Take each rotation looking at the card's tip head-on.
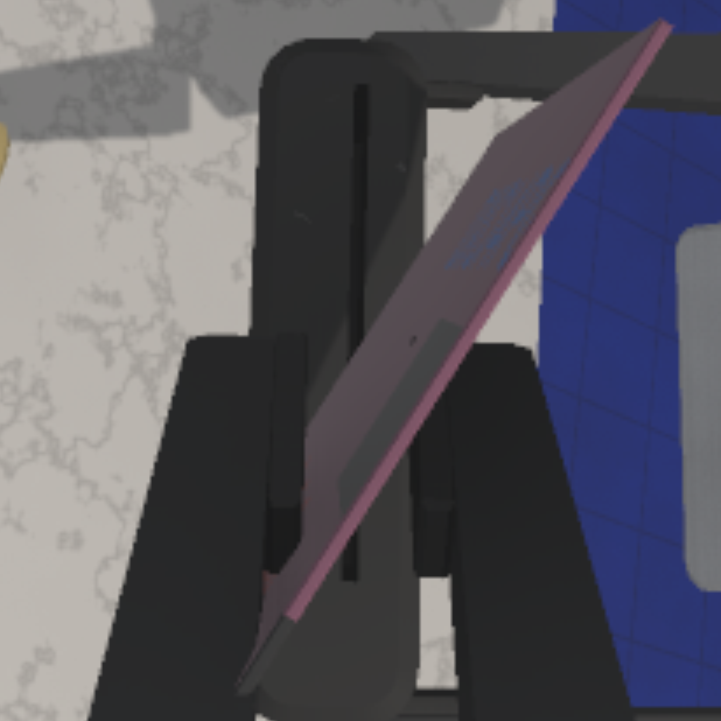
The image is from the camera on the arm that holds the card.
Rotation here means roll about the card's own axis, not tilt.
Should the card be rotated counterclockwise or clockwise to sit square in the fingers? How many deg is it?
32 degrees clockwise
